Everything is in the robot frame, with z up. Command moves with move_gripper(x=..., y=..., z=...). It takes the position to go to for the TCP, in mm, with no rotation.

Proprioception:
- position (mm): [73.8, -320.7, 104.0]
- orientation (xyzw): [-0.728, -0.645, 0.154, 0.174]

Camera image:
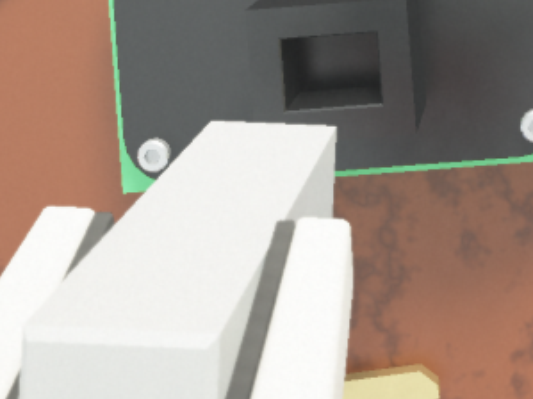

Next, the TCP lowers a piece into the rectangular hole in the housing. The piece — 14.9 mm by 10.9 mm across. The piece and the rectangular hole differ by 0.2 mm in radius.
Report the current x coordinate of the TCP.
73.8
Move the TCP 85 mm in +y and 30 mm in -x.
move_gripper(x=43.8, y=-235.7, z=104.0)
